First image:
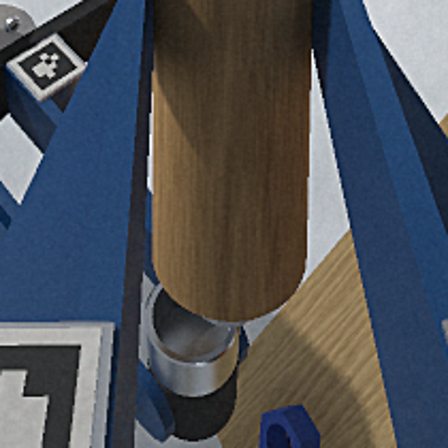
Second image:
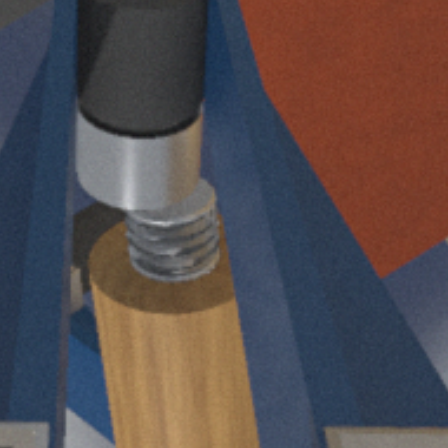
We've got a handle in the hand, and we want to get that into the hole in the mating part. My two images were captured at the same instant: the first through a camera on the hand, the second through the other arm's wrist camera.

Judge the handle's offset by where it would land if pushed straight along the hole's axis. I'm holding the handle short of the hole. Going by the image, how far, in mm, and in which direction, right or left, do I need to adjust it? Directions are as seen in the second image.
5.2 mm, left
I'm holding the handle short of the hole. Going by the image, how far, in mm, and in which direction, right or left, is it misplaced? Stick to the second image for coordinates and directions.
5.2 mm, right
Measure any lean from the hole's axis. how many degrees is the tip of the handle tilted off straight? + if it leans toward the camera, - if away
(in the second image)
-6.2°
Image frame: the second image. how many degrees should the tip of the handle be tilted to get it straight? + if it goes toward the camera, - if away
+6.2°
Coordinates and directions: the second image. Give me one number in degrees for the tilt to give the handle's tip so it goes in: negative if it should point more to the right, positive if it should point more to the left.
-6.6°
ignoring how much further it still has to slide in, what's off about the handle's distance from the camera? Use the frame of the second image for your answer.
it's too far
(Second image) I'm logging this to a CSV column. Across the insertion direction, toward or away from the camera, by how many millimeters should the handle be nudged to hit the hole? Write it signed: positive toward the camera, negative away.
5.1
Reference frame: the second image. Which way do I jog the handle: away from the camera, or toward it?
toward
